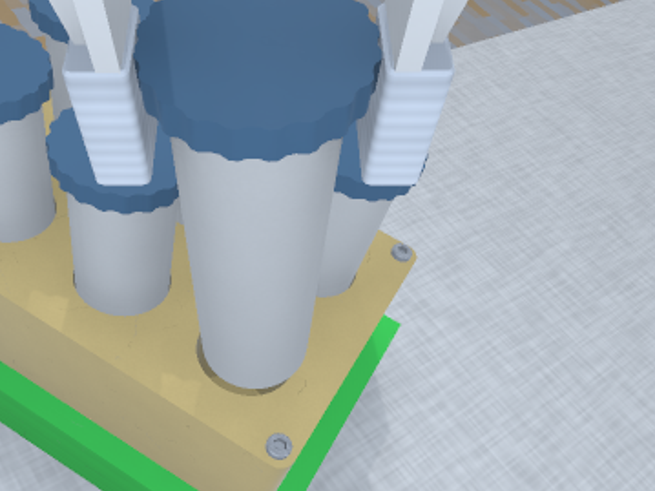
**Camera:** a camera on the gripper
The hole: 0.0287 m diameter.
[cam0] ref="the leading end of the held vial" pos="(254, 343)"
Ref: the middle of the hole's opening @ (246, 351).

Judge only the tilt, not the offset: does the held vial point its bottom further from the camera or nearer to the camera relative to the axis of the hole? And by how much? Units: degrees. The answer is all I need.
further, 8°

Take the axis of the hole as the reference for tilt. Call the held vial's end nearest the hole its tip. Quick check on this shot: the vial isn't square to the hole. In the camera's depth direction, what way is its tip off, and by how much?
Away from the camera, 8°

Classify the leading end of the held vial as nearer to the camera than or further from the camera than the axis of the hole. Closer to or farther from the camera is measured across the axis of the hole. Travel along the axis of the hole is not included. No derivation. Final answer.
nearer

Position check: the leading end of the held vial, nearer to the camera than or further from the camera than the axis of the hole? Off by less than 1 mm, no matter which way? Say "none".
nearer

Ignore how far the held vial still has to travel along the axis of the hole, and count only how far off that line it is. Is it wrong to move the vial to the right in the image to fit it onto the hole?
Yes

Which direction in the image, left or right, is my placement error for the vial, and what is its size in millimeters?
Right, 1.5 mm

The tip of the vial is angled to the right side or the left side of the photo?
It is angled to the right side.

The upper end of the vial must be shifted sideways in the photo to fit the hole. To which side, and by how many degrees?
Right, 9°
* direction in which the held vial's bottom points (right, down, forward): [0.02, 0.45, 0.89]
